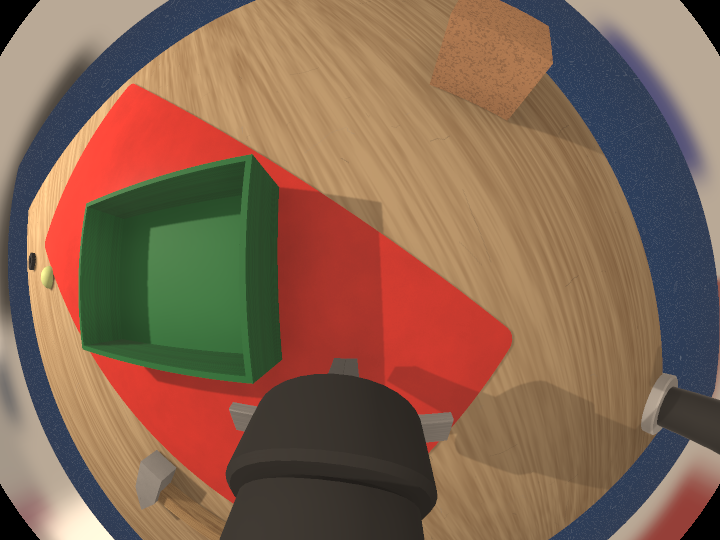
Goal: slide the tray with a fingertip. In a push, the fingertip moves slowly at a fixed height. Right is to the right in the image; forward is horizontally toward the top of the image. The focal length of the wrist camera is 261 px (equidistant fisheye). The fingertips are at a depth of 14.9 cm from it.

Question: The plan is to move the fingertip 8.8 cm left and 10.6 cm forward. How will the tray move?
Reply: It slides, and turns counterclockwise by about 25° (seen from above).

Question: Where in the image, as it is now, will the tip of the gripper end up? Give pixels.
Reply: (220, 200)

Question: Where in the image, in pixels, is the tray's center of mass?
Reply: (165, 274)
